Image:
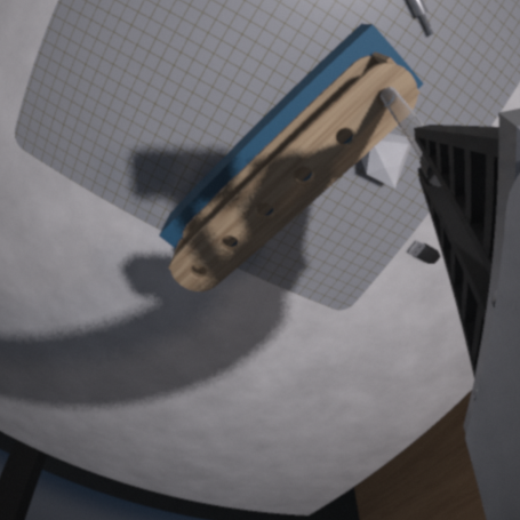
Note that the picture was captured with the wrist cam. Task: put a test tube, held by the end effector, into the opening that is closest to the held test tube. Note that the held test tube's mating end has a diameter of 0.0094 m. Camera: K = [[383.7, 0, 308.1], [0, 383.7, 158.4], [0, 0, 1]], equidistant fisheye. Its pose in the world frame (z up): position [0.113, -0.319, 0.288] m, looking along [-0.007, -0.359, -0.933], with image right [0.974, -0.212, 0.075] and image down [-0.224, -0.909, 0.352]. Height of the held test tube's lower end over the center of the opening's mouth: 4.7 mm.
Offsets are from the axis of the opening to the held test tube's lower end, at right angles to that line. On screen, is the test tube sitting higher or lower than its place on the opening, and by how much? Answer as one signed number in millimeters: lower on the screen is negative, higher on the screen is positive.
+3 mm

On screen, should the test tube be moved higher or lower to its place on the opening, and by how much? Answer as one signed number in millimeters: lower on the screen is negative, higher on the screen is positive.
-3 mm

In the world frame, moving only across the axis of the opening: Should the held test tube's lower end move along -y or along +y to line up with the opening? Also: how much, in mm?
3 mm -y

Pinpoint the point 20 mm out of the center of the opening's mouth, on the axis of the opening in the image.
(398, 106)

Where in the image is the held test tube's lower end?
(388, 94)

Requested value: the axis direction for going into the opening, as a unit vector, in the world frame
[0.00, 0.00, -1.00]

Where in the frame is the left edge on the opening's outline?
(378, 98)

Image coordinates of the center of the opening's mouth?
(387, 98)

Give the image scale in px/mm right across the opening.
1.7

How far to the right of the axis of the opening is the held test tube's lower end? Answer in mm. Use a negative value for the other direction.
-1

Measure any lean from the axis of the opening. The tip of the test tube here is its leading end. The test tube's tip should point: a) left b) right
a

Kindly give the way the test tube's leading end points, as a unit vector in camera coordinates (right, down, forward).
[-0.01, -0.43, 0.90]

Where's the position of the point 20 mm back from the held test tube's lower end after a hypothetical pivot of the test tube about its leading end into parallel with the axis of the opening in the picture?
(399, 102)

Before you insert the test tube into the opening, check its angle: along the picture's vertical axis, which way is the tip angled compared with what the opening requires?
Up

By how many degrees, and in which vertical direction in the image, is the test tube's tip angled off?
5.1° up

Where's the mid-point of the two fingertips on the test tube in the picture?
(424, 152)
